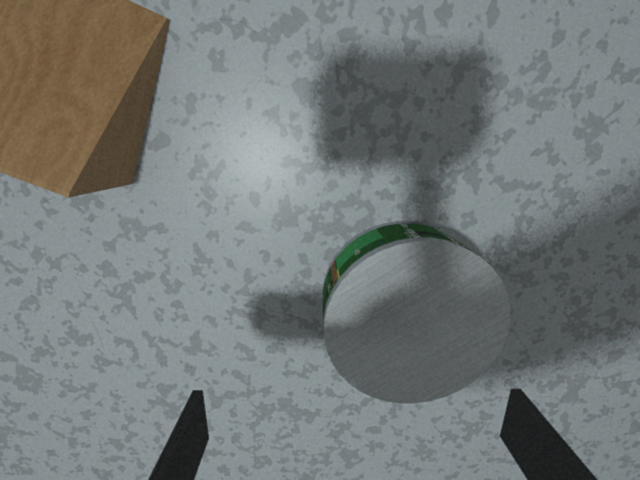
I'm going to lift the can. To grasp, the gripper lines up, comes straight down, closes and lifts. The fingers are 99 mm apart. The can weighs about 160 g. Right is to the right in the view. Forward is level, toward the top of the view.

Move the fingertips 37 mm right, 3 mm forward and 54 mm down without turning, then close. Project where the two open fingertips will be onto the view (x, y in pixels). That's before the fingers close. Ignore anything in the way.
[317, 316] and [515, 316]

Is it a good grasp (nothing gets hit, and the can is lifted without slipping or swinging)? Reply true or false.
true

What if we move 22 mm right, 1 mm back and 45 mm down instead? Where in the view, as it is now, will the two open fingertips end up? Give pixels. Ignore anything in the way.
[285, 333] and [492, 333]

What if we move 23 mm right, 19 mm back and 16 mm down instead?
[284, 418] and [530, 416]

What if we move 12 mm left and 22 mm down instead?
[195, 368] and [443, 367]

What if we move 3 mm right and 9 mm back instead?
[219, 435] and [509, 433]

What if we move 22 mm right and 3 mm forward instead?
[271, 406] and [570, 404]

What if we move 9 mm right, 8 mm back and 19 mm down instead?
[247, 390] and [495, 389]

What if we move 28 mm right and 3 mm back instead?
[292, 420] and [585, 418]
